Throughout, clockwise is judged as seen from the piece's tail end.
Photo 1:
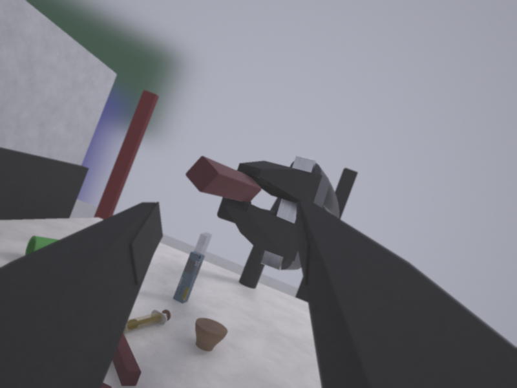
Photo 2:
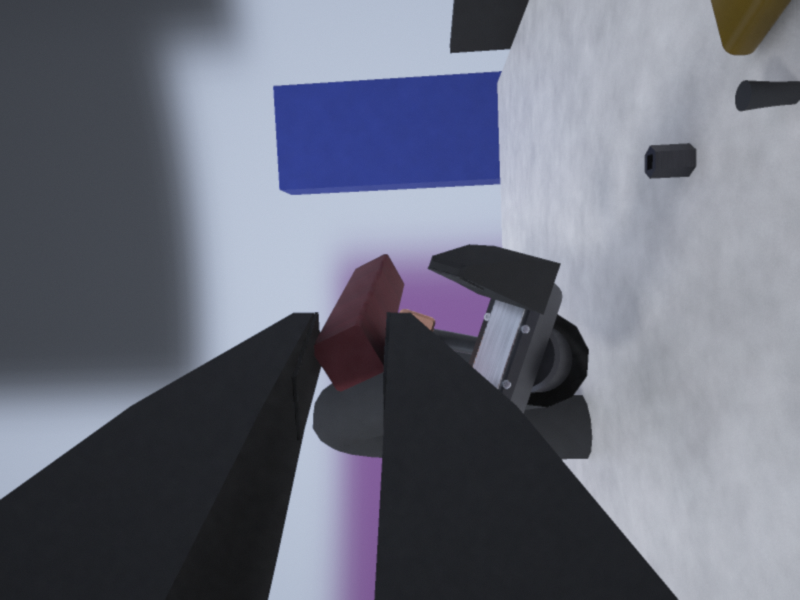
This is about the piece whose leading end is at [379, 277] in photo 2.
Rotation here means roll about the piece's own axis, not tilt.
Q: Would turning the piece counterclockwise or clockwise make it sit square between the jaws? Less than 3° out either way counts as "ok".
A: clockwise
